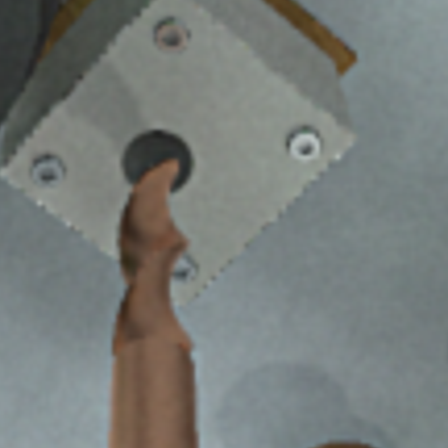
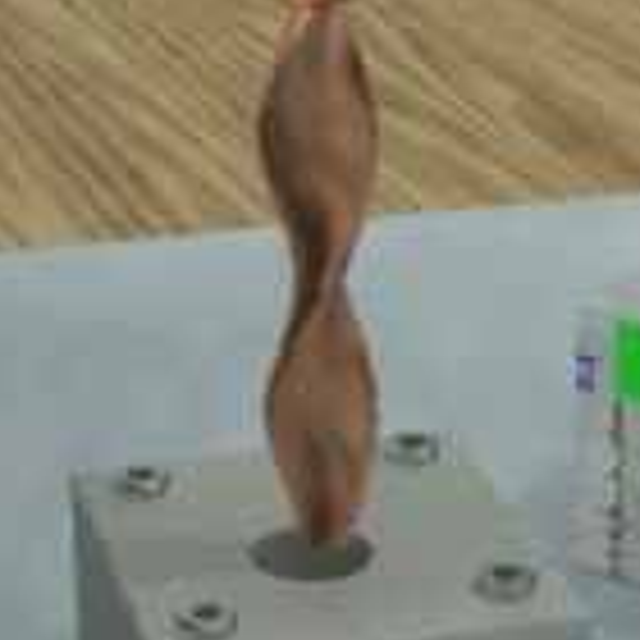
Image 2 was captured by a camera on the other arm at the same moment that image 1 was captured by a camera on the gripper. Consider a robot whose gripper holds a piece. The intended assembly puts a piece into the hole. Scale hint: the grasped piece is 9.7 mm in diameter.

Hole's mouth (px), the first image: (157, 163)
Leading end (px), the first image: (153, 182)
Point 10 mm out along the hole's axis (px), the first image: (157, 195)
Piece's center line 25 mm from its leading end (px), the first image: (153, 271)
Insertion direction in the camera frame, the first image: [0.00, -0.60, 0.80]
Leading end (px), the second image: (322, 526)
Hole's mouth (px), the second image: (311, 553)
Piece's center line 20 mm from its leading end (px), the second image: (319, 305)
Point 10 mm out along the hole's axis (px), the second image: (310, 446)
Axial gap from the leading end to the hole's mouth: 3.2 mm
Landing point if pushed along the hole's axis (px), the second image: (322, 560)
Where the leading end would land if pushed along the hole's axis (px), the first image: (153, 172)
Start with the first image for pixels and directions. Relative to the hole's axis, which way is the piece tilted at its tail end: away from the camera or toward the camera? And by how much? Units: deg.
0°
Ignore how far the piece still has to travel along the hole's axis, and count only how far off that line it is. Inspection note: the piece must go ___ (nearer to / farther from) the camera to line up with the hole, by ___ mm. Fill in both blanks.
Nearer to, 1.5 mm
